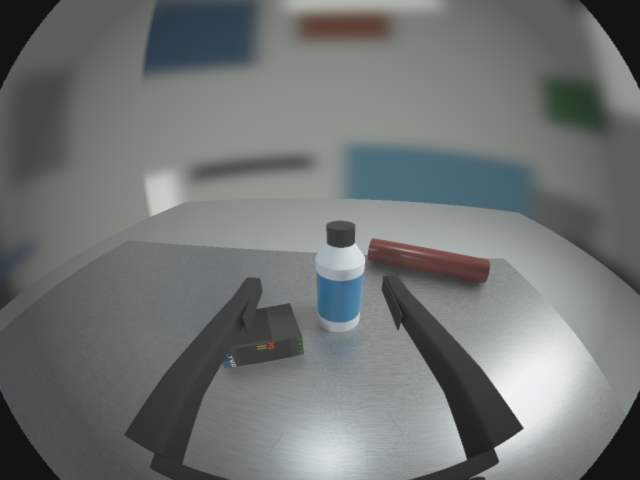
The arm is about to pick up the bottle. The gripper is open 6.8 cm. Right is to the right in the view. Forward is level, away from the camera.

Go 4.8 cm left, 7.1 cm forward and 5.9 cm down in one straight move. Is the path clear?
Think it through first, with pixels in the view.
Path of the gripper's tip: [321, 284] to [273, 293]
Height above the table: 11.4 cm to 5.5 cm
Nothing is in the way.
Answer: Yes
